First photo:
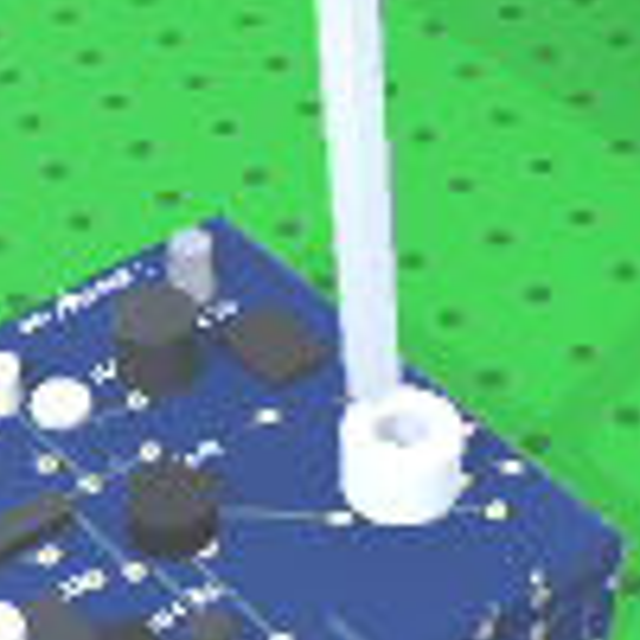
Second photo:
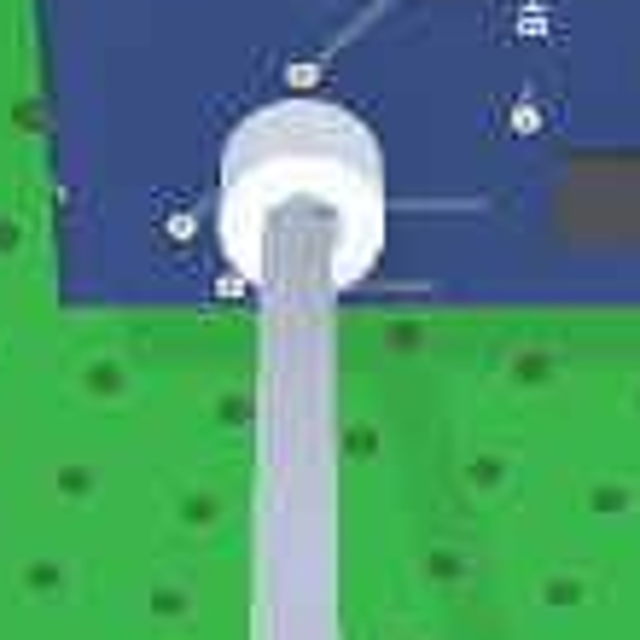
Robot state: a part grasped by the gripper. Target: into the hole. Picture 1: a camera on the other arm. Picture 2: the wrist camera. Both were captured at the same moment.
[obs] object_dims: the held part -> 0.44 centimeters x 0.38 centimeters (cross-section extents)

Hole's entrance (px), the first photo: (402, 425)
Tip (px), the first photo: (372, 386)
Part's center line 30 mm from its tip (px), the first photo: (349, 62)
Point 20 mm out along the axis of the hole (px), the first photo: (408, 219)
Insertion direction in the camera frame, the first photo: [-0.08, 0.63, 0.77]
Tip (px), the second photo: (296, 245)
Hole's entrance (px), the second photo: (301, 232)
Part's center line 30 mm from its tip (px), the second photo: (295, 580)
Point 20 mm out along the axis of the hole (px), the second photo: (302, 456)
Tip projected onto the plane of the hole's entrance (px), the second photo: (296, 182)
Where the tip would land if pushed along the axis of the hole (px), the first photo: (372, 446)
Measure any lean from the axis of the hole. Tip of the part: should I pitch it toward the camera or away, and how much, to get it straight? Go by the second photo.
Toward, 5°
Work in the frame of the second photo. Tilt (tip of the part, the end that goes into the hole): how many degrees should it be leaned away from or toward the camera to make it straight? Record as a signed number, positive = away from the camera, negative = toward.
-5°
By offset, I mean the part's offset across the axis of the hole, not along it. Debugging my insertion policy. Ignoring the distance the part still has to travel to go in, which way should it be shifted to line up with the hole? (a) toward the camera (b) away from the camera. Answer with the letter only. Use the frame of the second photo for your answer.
b
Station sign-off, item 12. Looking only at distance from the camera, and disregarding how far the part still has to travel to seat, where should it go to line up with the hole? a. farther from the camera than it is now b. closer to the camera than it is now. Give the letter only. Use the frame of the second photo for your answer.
a
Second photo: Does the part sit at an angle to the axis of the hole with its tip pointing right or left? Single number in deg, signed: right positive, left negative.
0
